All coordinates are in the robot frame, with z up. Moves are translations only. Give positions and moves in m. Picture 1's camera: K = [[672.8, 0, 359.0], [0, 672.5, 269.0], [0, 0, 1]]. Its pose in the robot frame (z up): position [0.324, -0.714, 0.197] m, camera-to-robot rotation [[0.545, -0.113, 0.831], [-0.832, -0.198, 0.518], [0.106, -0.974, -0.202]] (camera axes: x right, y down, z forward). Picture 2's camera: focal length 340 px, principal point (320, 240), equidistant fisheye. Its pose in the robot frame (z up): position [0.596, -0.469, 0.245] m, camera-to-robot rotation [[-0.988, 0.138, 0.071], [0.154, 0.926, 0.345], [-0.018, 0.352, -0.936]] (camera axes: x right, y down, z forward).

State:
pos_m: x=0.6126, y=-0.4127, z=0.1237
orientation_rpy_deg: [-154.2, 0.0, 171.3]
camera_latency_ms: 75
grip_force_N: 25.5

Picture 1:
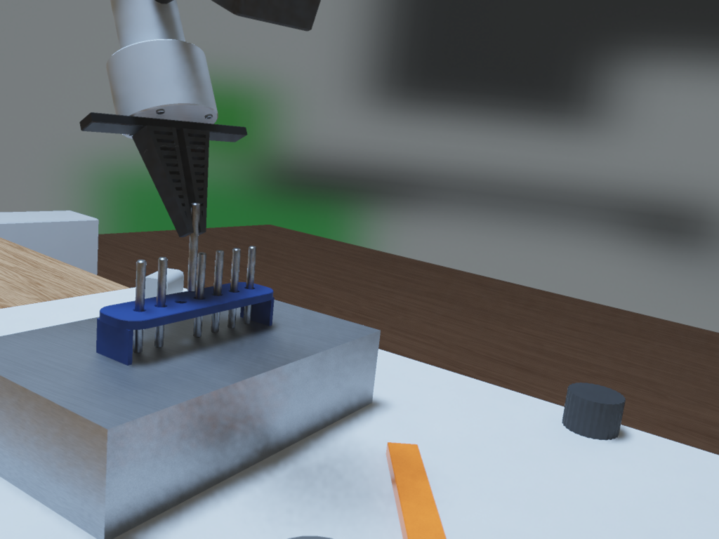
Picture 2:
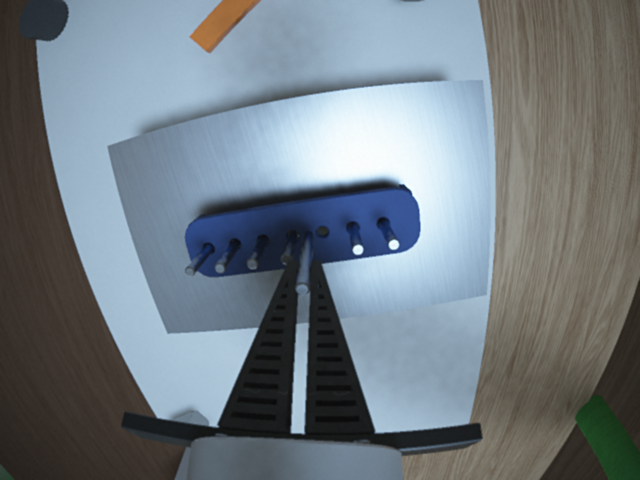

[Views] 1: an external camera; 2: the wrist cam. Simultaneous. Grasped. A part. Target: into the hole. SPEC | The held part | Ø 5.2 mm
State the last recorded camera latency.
75 ms
